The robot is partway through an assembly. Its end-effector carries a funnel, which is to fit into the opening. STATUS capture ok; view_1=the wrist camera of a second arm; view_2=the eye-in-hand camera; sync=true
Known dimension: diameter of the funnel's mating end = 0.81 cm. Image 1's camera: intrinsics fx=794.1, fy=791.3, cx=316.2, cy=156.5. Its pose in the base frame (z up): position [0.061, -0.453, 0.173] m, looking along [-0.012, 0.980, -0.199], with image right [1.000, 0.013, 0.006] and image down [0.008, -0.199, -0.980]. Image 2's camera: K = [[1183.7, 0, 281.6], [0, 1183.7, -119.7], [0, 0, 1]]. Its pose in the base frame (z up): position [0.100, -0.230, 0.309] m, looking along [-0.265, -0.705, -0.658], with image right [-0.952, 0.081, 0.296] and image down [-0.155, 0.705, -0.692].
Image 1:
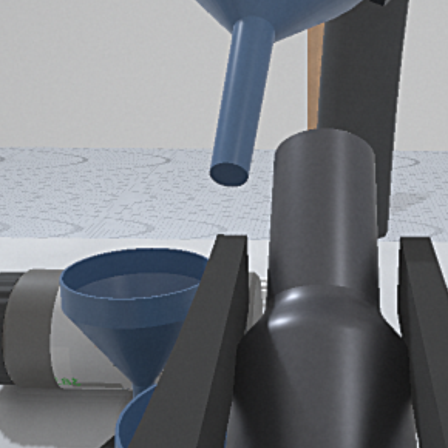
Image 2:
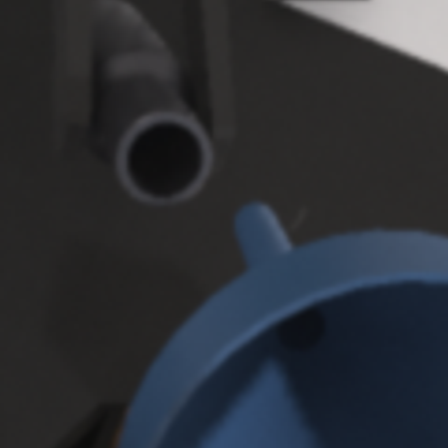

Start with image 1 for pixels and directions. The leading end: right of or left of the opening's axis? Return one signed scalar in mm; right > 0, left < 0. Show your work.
Leading end at (228, 175), opening at (324, 158)
Gap along the axis ≈ 2.4 mm
Pushed straight in, it lands at (227, 187)
Its miss has a component of 94.8 px left
Scale that way ≈ 6.33 px/mm
Offset = 94.8 / 6.33 = 15.0 mm
So: -15.0
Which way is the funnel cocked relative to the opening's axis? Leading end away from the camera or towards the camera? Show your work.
Leading end at (228, 175)
30 mm back along its center line: (250, 51)
If it were straight, that would be at (241, 44)
The difference has a component of 6.0 px away from the camera
At about 3.74 px/mm, that's 6.0 / 3.74 = 1.6 mm
Its back end leans asin(1.6 / 30) = 3° that way, so its leading end points towards the camera
So: Towards
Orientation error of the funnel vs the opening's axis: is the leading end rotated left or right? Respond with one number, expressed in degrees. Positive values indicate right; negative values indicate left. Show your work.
Leading end at (228, 175)
30 mm back along its center line: (250, 51)
If it were straight, that would be at (241, 44)
The difference has a component of 9.1 px right
At about 5.35 px/mm, that's 9.1 / 5.35 = 1.7 mm
Its back end leans asin(1.7 / 30) = 3° that way, so its leading end points left
So: -3
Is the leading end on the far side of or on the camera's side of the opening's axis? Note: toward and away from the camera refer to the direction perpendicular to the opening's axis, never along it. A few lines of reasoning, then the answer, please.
Image 1: leading end at (228, 175), opening at (324, 158)
Image 2: leading end at (254, 222), opening at (165, 159)
Let g be the gap along the axis, d the offset away from image 1's camera, and s the offset to the right in image 1
s ≈ -15.0 mm
In image 1 it looks -3.0 mm out along the axis: 0.8 g - 0.59 d - 0.05 s = -3.0
In image 2 it looks 15.9 mm out along the axis: 0.33 g + 0.79 d - 0.52 s = 15.9
Solving: g = 2.2 mm, d = 9.3 mm
So: Far side
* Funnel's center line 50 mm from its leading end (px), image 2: (327, 386)
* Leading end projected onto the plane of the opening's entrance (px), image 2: (250, 217)
